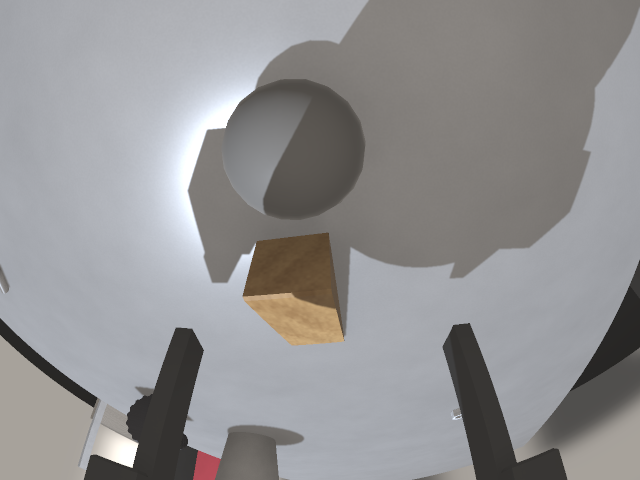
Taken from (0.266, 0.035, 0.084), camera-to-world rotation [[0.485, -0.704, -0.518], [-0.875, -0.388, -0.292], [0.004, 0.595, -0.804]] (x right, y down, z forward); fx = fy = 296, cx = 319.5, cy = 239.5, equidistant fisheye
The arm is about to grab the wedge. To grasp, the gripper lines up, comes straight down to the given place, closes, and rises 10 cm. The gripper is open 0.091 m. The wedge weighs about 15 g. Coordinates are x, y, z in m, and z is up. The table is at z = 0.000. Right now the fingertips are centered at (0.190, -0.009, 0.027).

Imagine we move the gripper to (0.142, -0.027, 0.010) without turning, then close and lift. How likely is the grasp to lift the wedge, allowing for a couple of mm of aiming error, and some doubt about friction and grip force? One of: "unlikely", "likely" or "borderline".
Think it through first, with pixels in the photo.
Open fingertips: (222, 367) and (395, 367)
Their height above the table: 0.010 m
Way in: clear.
Between the pads: nothing. They close 0.025 m to the side of it.
Answer: unlikely

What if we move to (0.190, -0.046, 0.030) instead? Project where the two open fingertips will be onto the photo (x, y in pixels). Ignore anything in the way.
(289, 376) and (501, 358)
